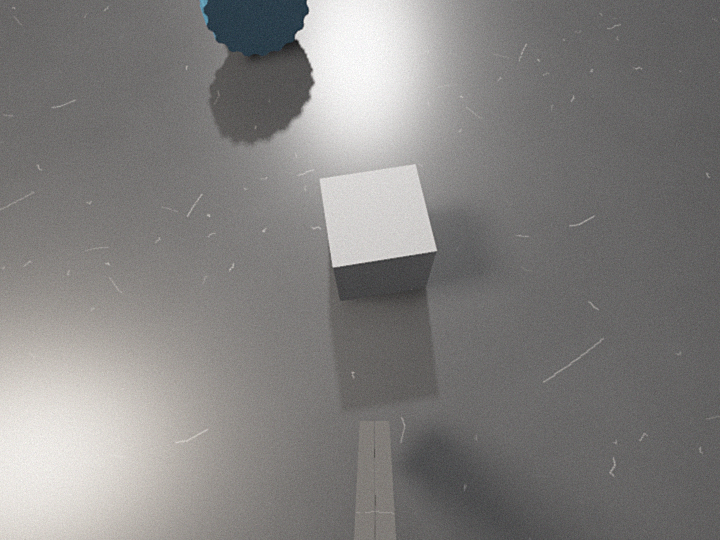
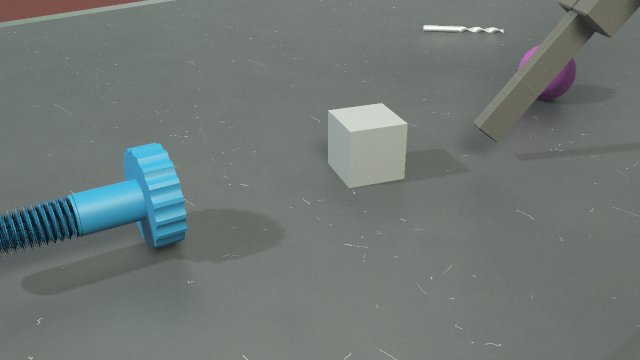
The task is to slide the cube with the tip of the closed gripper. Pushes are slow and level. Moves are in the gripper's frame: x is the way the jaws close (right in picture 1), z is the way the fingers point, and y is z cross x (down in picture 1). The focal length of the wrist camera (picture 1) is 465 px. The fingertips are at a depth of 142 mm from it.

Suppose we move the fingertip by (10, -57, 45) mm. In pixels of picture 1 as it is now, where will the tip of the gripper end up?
(402, 231)

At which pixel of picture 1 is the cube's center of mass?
(375, 236)

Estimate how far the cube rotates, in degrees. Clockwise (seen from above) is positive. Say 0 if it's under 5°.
-25
